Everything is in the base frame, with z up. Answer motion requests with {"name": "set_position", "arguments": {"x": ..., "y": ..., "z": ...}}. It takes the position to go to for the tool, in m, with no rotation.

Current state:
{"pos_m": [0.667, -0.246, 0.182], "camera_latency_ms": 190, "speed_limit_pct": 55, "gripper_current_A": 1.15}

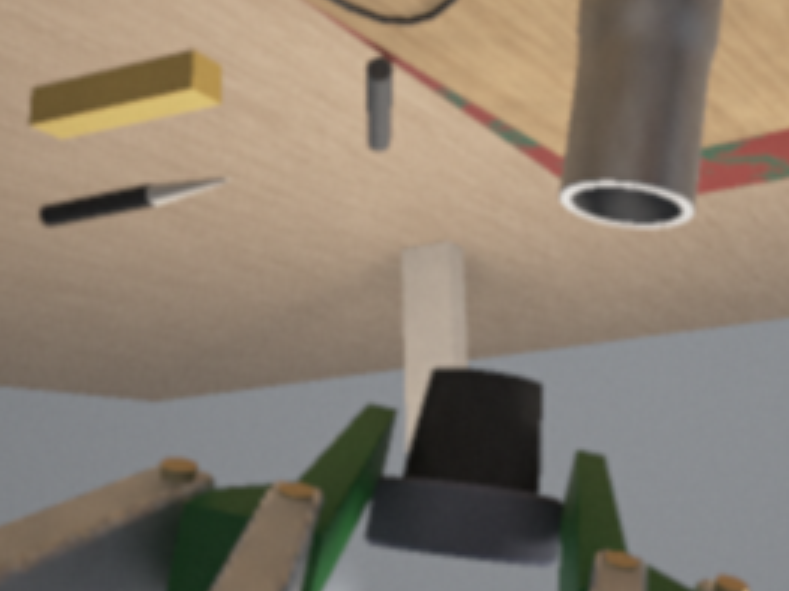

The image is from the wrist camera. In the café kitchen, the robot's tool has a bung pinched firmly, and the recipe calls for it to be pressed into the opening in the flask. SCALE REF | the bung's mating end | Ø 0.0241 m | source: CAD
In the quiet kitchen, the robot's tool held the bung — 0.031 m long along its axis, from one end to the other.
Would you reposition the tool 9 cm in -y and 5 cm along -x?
{"name": "set_position", "arguments": {"x": 0.617, "y": -0.336, "z": 0.182}}
